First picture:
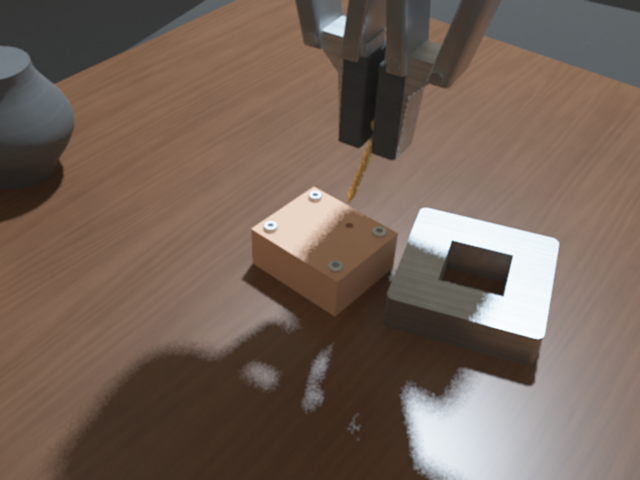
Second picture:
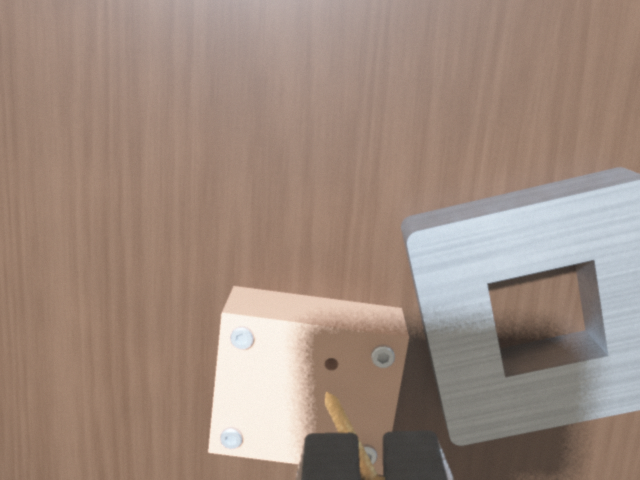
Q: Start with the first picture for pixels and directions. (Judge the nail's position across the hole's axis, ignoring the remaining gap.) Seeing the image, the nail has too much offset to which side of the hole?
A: The left
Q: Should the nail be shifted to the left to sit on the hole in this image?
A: No
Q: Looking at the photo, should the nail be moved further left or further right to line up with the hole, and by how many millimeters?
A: Further right, 1.3 mm
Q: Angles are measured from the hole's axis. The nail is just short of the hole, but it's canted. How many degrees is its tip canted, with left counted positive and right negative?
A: +13°
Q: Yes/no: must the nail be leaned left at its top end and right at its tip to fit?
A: yes
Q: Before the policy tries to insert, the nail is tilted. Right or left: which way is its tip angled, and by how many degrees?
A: Left, 13 degrees
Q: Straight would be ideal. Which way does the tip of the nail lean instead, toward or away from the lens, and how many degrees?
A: Away from the lens, 5°
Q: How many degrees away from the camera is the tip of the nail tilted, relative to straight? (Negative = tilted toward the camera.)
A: 5°
